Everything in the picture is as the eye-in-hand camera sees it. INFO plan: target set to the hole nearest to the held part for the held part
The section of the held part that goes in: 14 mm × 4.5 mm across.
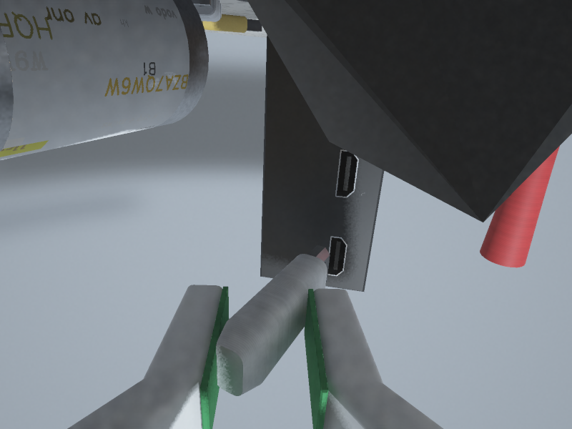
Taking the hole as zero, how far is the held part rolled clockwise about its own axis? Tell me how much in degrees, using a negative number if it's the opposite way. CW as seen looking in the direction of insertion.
0

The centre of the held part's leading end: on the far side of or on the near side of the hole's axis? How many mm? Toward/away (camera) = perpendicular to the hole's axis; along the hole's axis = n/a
Near side, 2.2 mm

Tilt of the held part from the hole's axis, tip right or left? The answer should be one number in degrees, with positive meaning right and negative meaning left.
18

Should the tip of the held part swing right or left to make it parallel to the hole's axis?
Left

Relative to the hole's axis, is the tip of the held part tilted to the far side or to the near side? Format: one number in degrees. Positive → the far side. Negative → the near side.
1

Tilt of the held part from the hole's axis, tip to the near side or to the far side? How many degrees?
Far side, 1°
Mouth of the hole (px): [336, 256]
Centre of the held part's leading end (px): [322, 266]
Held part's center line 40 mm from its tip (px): [253, 342]
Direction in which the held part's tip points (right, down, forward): [0.47, -0.32, 0.82]
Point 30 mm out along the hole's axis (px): [330, 311]
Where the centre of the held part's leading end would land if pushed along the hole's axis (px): [325, 249]
